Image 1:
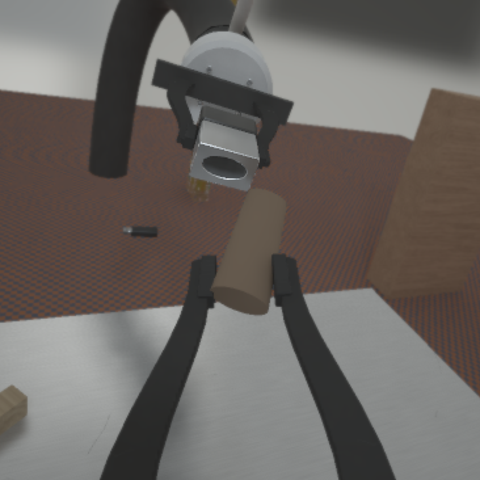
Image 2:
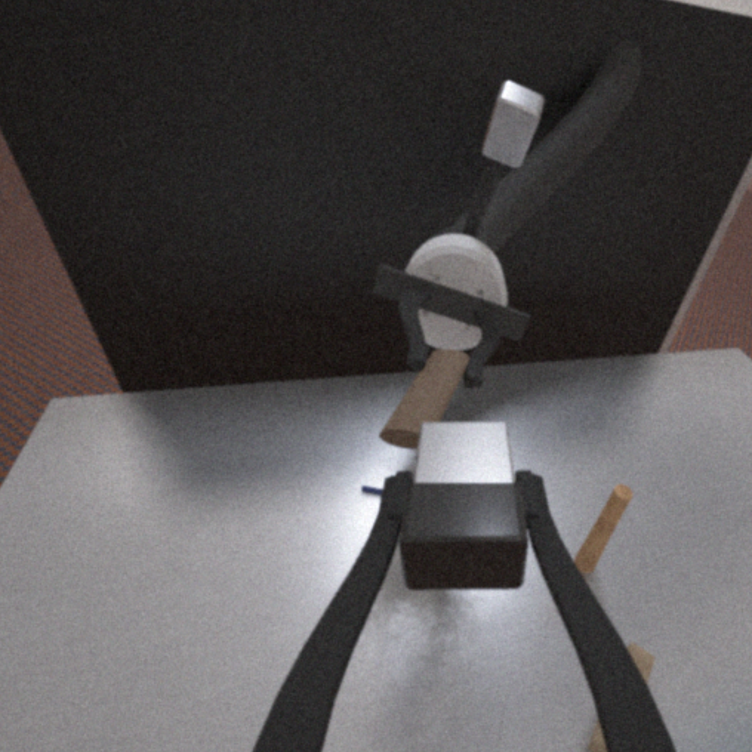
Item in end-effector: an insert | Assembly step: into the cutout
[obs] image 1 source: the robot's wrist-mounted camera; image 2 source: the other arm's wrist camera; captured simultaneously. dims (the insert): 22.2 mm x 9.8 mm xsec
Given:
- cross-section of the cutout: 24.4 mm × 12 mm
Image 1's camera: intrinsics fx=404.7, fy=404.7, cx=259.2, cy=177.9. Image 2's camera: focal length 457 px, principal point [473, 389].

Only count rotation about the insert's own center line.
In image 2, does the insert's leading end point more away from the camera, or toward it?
toward
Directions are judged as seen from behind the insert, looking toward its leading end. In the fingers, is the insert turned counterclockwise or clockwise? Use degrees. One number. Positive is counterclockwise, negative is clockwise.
-19
